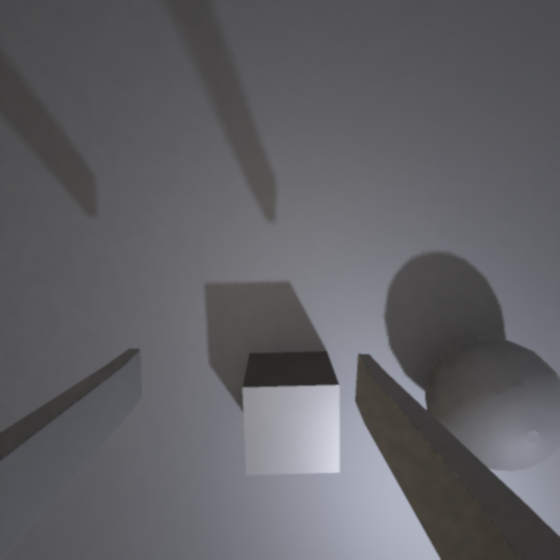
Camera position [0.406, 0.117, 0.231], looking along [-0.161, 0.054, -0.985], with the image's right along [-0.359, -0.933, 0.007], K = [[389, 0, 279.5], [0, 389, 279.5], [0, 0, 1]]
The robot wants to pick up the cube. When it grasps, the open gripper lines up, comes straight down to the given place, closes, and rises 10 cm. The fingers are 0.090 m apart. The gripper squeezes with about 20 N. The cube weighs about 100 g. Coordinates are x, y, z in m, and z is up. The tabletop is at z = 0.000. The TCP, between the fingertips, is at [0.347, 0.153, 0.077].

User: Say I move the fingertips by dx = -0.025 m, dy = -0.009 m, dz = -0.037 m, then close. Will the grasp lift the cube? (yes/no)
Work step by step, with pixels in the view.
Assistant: Open fingertips: [201, 381] and [374, 385]
Their height above the table: 0.041 m
Way in: clear.
The fingers overlap it by 0.008 m from their tips.
Width at the pads: 0.048 m
Once gripped, the pads press on it head-on.
Weight: about 100 g
Center of mass: [290, 407], 0.020 m horizontally from the middle of where it's gripped
The pads can hold that.
Answer: yes
